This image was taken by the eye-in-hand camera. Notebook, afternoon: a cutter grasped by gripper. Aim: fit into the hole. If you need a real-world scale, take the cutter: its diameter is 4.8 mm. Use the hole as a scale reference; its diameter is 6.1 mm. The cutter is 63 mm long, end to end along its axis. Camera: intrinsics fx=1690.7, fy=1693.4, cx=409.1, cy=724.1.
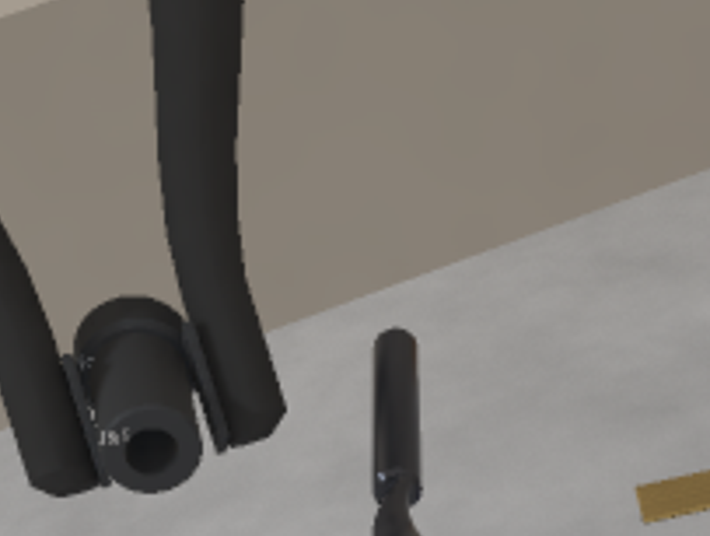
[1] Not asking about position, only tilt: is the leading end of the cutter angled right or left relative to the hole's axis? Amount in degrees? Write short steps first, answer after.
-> Leading end at [395, 346]
30 mm back along its center line: [397, 503]
If it were straight, that would be at [458, 500]
The difference has a component of 59.9 px left
At about 10.53 px/mm, that's 59.9 / 10.53 = 5.7 mm
Its tail end leans asin(5.7 / 30) = 11° that way, so its leading end points right
Final answer: right, 11°
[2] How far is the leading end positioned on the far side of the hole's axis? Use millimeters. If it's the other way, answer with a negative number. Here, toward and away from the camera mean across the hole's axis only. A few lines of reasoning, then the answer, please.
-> Leading end at [395, 346], hole at [151, 451]
Gap along the axis ≈ 3.3 mm
Pushed straight in, it lands at [389, 331]
Its miss has a component of 52.1 px towards the camera
Scale that way ≈ 7.94 px/mm
Offset = 52.1 / 7.94 = 6.6 mm
Final answer: -6.6
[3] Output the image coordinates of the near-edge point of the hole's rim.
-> [143, 429]
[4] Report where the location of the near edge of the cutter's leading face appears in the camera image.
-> [392, 330]
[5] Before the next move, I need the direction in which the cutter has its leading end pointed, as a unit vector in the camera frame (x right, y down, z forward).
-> [-0.01, -0.66, 0.75]
